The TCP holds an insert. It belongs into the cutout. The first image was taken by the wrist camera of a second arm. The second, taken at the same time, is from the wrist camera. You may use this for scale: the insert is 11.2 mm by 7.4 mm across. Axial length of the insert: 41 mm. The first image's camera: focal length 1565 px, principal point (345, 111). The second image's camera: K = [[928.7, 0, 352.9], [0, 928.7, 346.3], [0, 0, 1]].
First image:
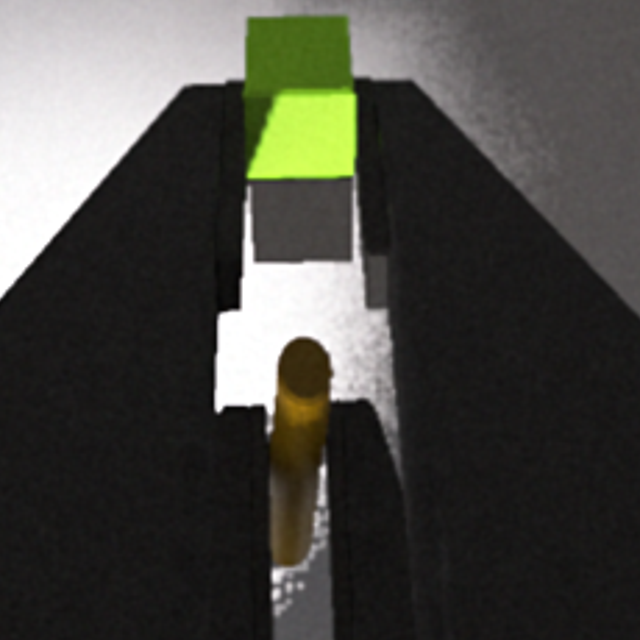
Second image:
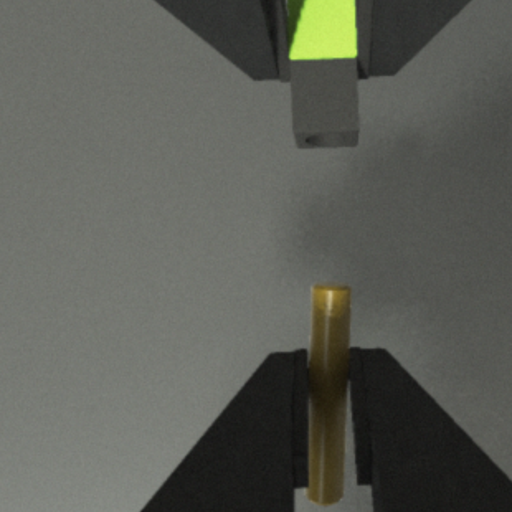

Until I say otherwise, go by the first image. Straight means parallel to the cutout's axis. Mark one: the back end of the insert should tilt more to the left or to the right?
right
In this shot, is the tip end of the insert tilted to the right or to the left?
It's tilted to the right.
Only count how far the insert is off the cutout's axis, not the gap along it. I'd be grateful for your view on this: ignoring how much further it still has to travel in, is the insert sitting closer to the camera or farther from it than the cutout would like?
farther
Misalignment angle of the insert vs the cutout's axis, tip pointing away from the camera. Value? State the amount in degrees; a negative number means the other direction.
-8
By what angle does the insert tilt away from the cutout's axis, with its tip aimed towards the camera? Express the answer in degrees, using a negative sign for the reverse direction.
8
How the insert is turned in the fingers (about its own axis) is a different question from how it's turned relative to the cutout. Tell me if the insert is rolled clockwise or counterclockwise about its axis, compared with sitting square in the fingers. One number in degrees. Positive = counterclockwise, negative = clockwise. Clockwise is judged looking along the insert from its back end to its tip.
0
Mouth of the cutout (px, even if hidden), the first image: (302, 222)
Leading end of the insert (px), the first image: (304, 367)
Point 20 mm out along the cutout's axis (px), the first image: (305, 346)
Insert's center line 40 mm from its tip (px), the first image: (287, 533)
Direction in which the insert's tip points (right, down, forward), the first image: [0.08, -0.72, -0.69]
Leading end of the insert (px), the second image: (332, 283)
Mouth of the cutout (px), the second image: (326, 140)
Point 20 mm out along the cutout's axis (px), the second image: (331, 251)
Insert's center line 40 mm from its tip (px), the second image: (324, 494)
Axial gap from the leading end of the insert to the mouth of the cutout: 25.7 mm
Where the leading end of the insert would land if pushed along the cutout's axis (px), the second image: (326, 142)
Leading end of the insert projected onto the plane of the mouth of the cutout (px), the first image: (301, 211)
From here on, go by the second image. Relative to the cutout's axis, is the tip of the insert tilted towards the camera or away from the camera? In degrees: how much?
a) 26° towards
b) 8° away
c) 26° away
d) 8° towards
d
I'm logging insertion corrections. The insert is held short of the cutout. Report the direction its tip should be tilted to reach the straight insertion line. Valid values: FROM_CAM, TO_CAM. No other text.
FROM_CAM
